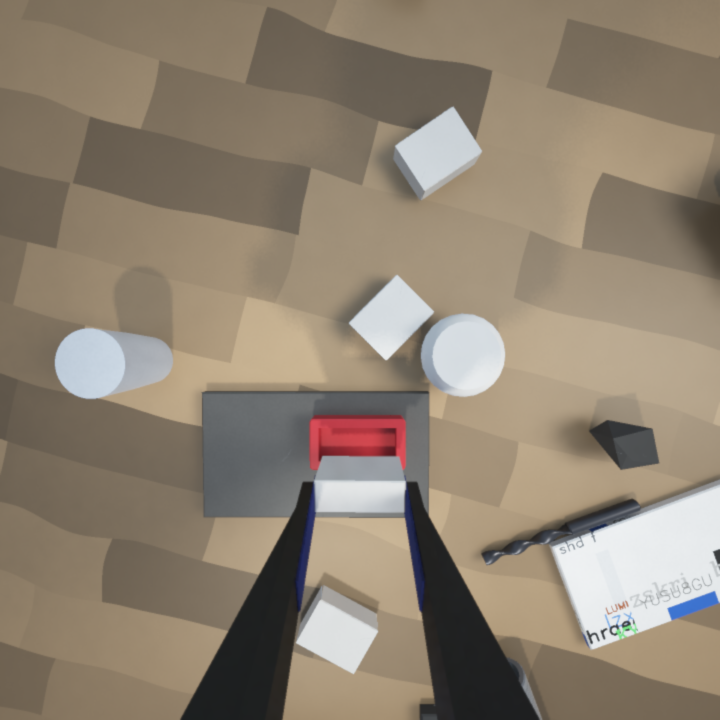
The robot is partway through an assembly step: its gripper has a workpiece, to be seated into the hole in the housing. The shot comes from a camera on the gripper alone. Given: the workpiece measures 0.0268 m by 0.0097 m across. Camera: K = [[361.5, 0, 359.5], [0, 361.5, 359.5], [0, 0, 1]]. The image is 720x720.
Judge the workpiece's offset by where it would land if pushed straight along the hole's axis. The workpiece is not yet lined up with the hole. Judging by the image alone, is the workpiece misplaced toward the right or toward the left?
Toward the right
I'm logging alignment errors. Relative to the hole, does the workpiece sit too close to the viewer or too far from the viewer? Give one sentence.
It sits too far from the viewer.
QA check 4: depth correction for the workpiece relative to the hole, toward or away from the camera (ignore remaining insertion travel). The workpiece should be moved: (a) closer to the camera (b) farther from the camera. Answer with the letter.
a
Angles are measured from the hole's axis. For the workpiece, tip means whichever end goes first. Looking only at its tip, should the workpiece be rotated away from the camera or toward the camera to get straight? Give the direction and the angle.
Away from the camera, 3°
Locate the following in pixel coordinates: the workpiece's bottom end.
[360, 469]
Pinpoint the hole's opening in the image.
[357, 444]
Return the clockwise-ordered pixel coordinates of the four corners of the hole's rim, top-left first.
[318, 428], [396, 428], [396, 461], [318, 461]
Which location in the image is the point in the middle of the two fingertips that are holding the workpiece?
[360, 487]
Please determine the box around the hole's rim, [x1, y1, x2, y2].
[318, 428, 396, 461]
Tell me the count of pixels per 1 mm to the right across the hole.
2.6
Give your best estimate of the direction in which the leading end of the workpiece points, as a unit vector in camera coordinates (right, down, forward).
[0.02, -0.09, 1.00]
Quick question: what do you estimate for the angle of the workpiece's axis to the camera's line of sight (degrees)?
22 degrees
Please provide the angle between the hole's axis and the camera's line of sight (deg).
15 degrees
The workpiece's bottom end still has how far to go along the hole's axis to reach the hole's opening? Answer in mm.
12.1 mm
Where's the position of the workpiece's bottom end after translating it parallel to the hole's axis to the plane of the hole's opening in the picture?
[360, 458]
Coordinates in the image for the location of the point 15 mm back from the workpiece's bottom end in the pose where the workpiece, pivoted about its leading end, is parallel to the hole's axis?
[360, 485]
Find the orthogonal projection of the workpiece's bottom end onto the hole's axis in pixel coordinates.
[357, 454]
